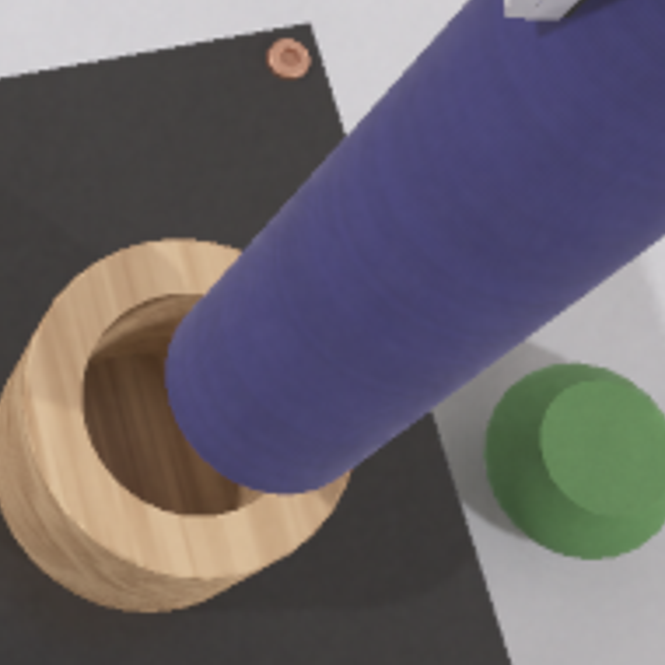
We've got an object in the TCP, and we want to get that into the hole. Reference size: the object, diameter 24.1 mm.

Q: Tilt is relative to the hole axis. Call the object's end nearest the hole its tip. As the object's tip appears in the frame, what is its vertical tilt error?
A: Tip tilted down
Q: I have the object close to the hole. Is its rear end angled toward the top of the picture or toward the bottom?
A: Top
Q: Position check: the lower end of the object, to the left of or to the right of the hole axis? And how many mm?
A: right, 5.2 mm
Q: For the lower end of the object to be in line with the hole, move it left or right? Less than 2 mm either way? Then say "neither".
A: left
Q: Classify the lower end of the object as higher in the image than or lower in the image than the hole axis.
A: lower
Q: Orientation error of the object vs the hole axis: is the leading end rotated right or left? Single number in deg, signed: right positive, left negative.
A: -6.9
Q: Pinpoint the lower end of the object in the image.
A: (270, 387)
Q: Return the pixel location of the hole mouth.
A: (192, 402)
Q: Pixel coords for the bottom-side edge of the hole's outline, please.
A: (198, 516)
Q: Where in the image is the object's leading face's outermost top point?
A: (259, 284)
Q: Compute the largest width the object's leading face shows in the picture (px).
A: 224 px
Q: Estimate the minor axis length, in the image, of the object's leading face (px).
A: 191 px
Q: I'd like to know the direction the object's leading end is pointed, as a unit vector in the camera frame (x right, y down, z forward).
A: [-0.19, 0.48, 0.85]
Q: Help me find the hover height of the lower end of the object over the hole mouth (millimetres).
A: 16.9 mm
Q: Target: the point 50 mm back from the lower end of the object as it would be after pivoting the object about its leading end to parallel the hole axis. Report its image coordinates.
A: (405, 265)
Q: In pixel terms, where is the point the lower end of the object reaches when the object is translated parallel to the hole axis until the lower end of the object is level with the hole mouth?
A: (236, 417)
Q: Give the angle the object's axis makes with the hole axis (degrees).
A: 9.3 degrees
